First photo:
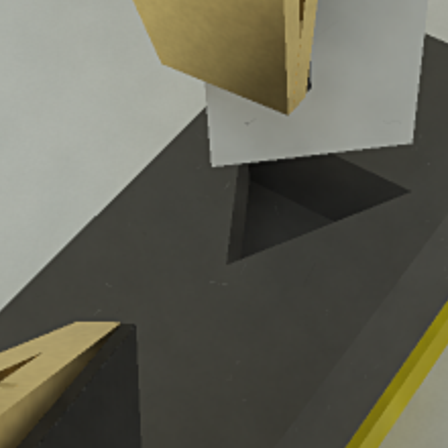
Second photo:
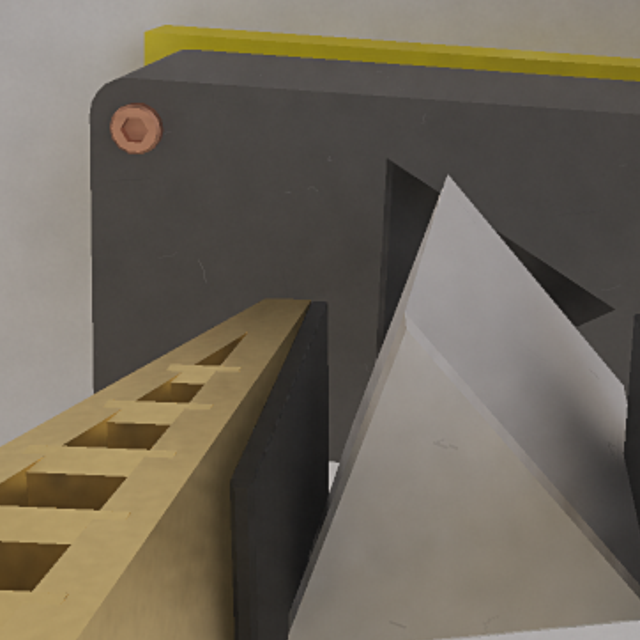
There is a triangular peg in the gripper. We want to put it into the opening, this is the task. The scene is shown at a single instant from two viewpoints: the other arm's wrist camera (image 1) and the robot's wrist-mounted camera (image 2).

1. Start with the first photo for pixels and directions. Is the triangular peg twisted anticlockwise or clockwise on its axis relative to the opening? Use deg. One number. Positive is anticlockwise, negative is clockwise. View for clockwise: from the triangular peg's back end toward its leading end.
-16

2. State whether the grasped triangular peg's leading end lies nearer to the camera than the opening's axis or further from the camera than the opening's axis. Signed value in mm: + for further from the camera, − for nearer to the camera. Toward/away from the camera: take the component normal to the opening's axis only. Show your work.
The first photo: leading end at (302, 118), opening at (294, 186)
The second photo: leading end at (474, 328), opening at (457, 298)
Let g be the gap along the axis, d the offset away from the first photo's camera, and s the offset to the right in the first photo
s ≈ 1.4 mm
In the first photo it looks 9.6 mm out along the axis: 0.66 g + 0.75 d = 9.6
In the second photo it looks 1.8 mm across the axis (right is positive): -0.86 d - 0.52 s = 1.8
Solving: g = 17.9 mm, d = -2.9 mm
Answer: -2.9

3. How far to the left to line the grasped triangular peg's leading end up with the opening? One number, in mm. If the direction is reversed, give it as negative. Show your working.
Leading end at (302, 118), opening at (294, 186)
Gap along the axis ≈ 17.8 mm
Pushed straight in, it lands at (304, 200)
Its miss has a component of 9.1 px to the right
Scale that way ≈ 6.46 px/mm
Offset = 9.1 / 6.46 = 1.4 mm
Answer: 1.4

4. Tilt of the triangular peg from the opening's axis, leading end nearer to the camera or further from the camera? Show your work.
Leading end at (302, 118)
10 mm back along its center line: (303, 62)
If it were straight, that would be at (302, 64)
The difference has a component of 2.7 px further from the camera
At about 5.1 px/mm, that's 2.7 / 5.1 = 0.5 mm
Its back end leans asin(0.5 / 10) = 3° that way, so its leading end points nearer to the camera
Answer: nearer
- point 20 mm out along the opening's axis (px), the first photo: (292, 92)
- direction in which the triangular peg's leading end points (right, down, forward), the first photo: [-0.06, 0.64, 0.77]
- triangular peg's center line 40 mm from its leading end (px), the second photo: (447, 532)
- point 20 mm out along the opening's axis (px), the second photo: (456, 360)
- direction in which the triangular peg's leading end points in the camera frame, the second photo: [0.08, -0.28, 0.96]
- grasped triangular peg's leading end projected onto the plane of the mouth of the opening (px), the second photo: (473, 276)

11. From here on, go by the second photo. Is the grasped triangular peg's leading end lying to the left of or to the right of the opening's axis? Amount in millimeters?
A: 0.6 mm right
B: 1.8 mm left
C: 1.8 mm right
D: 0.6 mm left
C
